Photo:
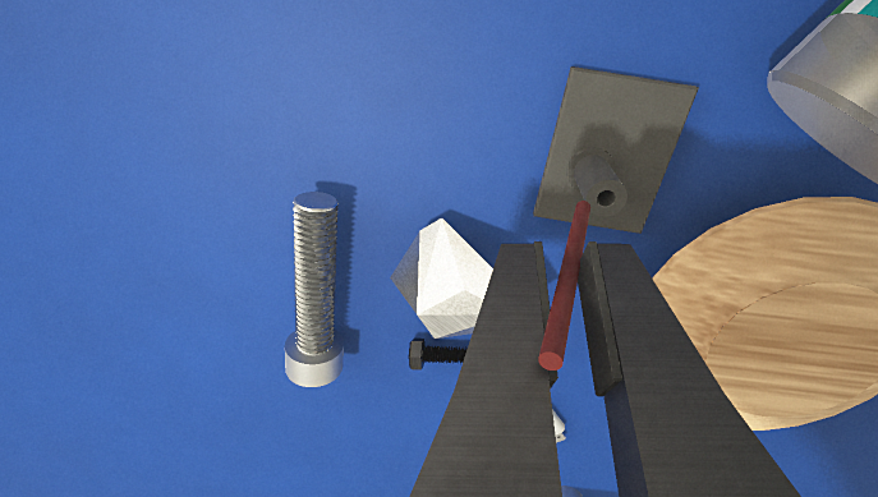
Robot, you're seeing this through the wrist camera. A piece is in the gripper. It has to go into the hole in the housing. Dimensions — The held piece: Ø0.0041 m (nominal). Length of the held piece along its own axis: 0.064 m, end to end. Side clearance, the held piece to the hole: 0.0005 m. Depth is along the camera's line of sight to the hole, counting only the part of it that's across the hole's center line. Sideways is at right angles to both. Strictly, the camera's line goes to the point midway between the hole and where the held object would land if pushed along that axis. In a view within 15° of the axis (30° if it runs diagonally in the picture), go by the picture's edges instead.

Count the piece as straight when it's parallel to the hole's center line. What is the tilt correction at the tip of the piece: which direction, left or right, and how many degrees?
Left, 12.8°

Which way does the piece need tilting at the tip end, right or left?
Left
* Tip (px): (583, 207)
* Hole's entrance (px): (606, 198)
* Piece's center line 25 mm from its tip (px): (574, 249)
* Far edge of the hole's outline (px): (609, 205)
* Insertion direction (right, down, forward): [0.09, -0.49, 0.87]
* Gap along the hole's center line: 7 mm
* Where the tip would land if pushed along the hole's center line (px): (579, 198)
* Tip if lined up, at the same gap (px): (611, 207)
